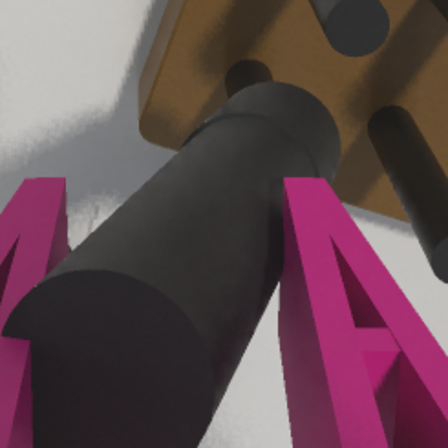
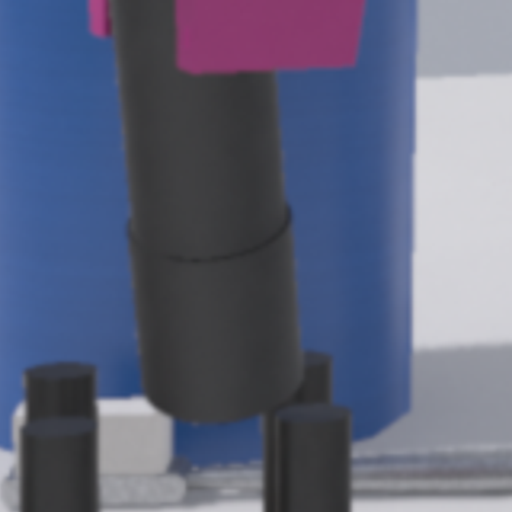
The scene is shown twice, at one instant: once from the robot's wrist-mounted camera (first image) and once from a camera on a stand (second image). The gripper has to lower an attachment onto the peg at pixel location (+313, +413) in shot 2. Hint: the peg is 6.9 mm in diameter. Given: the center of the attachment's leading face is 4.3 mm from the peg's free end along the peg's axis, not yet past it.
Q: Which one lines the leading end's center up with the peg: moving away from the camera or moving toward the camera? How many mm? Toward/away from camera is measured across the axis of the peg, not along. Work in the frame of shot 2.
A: away, 4.9 mm

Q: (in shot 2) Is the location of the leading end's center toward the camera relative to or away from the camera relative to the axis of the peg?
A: toward
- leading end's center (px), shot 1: [275, 145]
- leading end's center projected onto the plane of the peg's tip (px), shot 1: [270, 129]

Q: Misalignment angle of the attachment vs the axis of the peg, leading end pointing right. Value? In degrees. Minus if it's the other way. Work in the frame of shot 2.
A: 3

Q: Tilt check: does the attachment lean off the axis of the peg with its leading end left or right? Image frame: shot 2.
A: right
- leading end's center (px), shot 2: [223, 382]
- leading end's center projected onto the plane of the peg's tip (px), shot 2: [223, 430]

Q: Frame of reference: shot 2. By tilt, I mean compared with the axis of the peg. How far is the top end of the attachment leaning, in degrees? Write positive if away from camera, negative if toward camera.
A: -19°
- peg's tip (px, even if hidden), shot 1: [281, 204]
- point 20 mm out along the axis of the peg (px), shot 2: [312, 195]
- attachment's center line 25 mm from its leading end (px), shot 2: [202, 133]
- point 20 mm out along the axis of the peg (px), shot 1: [306, 300]
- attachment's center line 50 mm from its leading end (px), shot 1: [147, 319]
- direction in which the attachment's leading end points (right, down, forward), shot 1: [0.25, -0.17, 0.95]

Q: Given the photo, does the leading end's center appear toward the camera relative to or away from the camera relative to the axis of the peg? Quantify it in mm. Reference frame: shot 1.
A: toward, 9.2 mm

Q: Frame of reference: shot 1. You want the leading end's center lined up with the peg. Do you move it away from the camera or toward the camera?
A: away

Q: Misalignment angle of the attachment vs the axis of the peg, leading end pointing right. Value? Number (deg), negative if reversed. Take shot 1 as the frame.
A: 13

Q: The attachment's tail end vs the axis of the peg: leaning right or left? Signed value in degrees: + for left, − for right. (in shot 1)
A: 13
